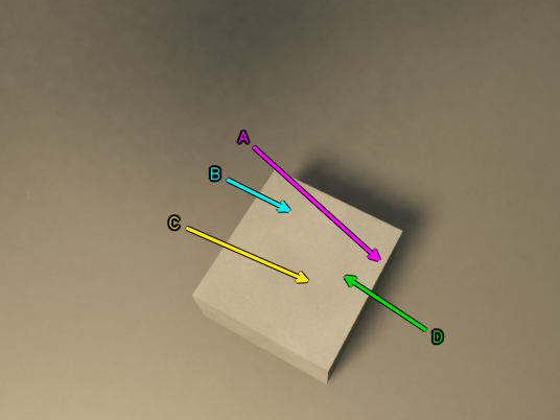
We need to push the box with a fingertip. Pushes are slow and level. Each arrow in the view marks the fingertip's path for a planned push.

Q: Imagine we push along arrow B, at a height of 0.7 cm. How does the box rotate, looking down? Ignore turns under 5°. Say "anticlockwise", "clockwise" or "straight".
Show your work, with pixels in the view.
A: The push goes from (228, 179) to (288, 209).
In the view, it goes mostly right.
The center of mass is at (300, 274). Projected to the push's height, it's at (300, 280).
The push's line passes above the center of mass.
Pushing right, above the center of mass, turns it clockwise.
Answer: clockwise
